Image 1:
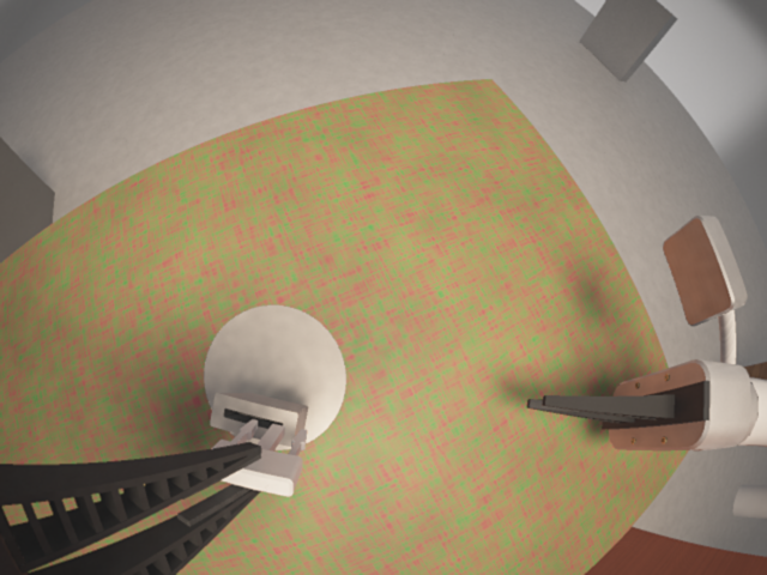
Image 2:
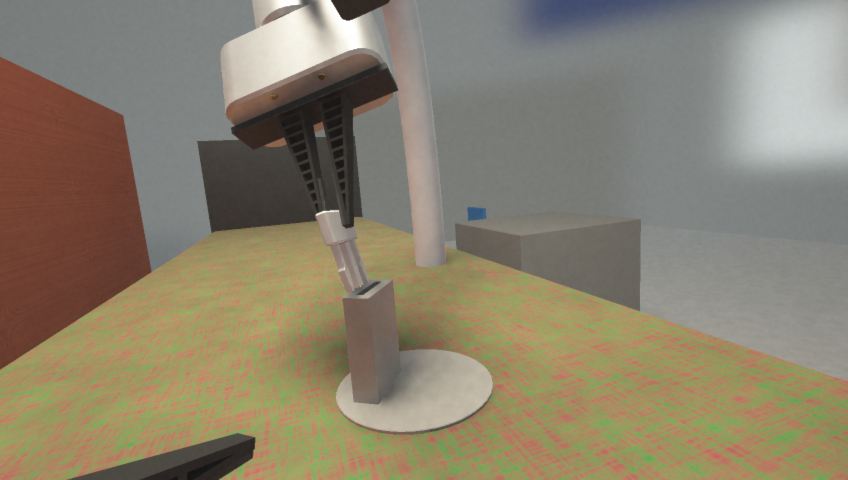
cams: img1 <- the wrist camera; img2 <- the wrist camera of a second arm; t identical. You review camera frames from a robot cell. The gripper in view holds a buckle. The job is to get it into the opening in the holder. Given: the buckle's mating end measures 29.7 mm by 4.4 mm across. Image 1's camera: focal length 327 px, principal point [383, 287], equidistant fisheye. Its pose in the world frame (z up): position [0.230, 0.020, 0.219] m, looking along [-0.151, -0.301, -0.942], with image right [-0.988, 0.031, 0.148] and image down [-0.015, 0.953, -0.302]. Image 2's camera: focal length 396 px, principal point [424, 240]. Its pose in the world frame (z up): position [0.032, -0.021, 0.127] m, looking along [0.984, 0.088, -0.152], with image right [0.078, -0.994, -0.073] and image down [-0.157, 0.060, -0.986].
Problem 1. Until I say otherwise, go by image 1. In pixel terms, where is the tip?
[278, 429]
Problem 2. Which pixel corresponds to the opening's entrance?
[252, 420]
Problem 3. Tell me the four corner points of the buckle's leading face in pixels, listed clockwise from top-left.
[251, 419], [307, 429], [306, 438], [251, 427]
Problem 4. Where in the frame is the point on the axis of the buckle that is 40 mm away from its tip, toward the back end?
[250, 469]
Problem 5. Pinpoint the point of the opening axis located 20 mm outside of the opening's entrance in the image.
[241, 424]
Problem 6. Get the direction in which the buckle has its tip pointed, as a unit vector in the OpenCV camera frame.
[-0.04, 0.04, 1.00]
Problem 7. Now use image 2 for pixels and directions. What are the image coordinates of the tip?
[358, 287]
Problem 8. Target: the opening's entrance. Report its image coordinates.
[369, 288]
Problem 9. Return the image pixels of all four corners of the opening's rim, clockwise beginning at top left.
[355, 295], [374, 281], [381, 281], [363, 295]
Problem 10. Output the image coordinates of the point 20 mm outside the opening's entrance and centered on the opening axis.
[366, 256]
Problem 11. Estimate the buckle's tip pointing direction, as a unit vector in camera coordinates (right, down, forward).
[0.32, 0.95, 0.01]
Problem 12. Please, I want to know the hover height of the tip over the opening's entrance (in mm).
4.5 mm
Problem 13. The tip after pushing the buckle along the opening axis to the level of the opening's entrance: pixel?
[359, 294]
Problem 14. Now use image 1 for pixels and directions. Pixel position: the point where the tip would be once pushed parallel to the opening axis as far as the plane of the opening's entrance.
[280, 427]
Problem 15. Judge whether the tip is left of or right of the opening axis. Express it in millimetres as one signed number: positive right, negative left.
13.7
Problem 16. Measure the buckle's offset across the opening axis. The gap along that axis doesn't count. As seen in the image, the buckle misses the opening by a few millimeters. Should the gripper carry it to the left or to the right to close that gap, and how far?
To the left, 13.7 mm
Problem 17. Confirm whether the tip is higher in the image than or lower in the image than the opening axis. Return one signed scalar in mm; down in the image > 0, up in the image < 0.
2.6
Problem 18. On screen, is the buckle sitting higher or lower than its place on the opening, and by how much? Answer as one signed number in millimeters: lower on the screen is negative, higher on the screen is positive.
-2.6 mm
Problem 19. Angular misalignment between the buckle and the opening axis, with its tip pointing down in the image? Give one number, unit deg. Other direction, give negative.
-15.5
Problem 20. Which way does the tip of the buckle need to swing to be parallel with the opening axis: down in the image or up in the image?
Down
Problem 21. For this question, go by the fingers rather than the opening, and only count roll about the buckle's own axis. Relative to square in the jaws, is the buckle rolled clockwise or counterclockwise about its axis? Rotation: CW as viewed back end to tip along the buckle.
Clockwise
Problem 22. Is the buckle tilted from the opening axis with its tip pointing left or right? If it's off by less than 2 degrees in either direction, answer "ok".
Right
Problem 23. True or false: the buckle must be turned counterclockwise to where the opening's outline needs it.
False
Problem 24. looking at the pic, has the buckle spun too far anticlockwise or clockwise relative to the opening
anticlockwise
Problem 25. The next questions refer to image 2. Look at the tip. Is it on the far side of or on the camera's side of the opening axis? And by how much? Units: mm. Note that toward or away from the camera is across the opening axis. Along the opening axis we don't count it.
Camera's side, 12.5 mm
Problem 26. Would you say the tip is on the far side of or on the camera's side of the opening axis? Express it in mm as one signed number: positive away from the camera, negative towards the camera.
-12.5
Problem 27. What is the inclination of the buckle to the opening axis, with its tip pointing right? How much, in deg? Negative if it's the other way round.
13.2
